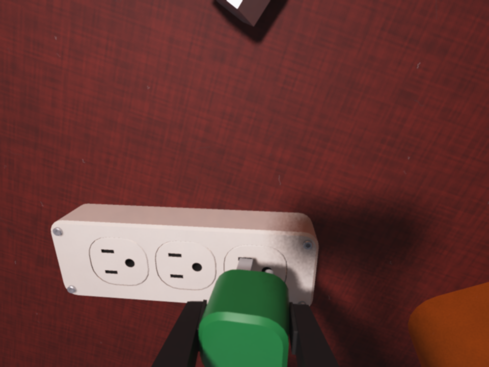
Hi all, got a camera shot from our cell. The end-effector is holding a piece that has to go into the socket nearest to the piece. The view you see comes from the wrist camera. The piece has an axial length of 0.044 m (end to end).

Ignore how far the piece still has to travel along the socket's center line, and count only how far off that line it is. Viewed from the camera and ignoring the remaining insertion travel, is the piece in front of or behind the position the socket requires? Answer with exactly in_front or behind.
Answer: in_front
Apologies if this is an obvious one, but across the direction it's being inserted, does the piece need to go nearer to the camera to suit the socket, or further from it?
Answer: further
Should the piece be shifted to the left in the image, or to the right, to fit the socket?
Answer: It should be shifted to the left.
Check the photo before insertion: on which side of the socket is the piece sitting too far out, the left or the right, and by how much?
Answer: The right, 1.0 mm
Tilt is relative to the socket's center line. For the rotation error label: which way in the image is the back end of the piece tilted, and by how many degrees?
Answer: Left, 4°
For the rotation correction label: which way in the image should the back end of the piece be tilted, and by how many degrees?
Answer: Right, 4°
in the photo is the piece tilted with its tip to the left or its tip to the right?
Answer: right
